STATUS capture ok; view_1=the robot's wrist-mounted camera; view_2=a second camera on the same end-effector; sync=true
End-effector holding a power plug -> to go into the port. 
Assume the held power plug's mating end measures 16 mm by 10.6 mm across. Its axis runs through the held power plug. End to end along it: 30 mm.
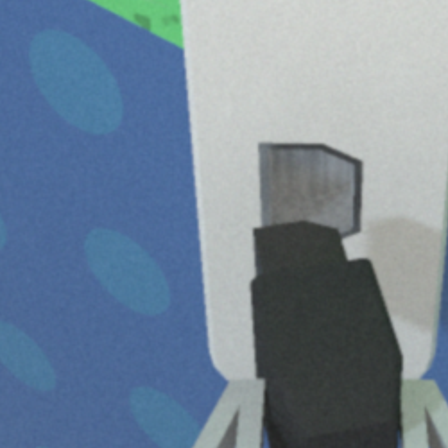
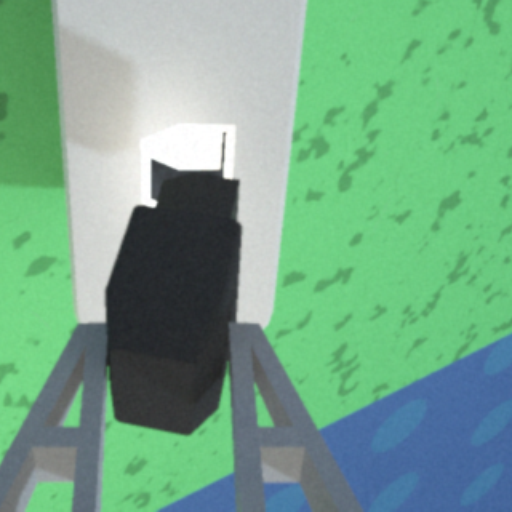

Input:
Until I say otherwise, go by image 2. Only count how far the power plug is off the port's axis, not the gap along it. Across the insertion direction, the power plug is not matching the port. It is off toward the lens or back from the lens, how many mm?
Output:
Toward the lens, 1.9 mm.
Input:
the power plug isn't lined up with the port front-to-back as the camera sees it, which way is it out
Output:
forward, toward the camera
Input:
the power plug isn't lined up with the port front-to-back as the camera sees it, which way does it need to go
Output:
back, away from the camera
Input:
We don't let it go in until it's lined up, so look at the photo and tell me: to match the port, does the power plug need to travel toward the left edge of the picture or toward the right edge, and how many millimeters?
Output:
Toward the left edge, 1.8 mm
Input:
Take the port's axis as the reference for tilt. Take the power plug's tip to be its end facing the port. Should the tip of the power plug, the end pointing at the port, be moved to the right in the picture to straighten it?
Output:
No
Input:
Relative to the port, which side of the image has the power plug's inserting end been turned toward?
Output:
Right
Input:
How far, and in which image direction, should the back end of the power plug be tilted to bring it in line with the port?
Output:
12° to the right
